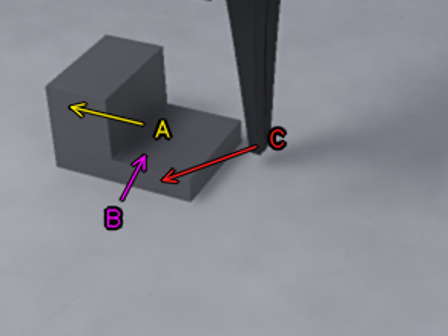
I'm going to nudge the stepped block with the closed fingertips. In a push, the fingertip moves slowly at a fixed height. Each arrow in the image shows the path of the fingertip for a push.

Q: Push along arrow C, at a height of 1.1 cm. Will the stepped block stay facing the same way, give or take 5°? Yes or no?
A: No
